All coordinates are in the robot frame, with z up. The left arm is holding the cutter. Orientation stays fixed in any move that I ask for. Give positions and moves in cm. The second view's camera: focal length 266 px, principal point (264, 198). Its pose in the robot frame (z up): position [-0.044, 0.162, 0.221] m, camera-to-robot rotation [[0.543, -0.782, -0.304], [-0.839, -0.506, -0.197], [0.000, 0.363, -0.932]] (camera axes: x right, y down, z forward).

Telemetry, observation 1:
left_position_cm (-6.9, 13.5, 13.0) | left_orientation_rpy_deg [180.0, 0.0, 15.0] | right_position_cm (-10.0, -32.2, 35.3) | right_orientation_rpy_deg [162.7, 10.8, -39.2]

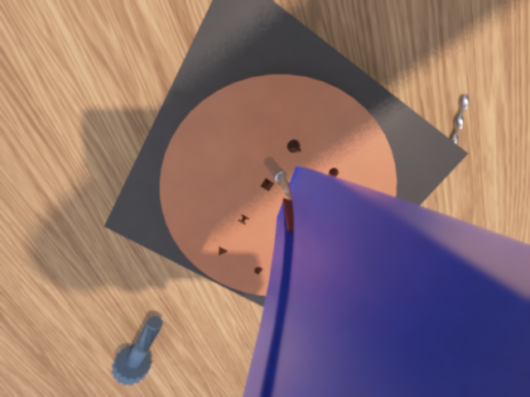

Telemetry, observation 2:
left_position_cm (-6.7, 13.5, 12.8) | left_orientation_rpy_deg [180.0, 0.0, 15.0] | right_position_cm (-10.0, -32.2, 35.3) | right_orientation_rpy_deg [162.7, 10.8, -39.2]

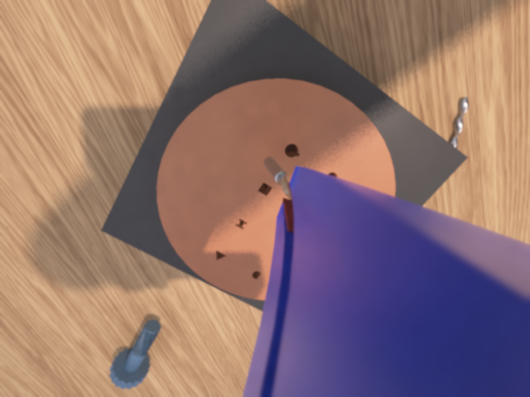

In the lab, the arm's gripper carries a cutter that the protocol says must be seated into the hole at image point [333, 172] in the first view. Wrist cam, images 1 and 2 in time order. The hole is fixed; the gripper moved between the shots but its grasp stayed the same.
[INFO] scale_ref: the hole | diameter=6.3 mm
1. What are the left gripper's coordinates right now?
(-6.7, 13.5, 12.8)

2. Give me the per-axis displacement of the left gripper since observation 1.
(0.2, 0.0, -0.2)

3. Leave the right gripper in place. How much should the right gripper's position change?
(0.0, 0.0, 0.0)
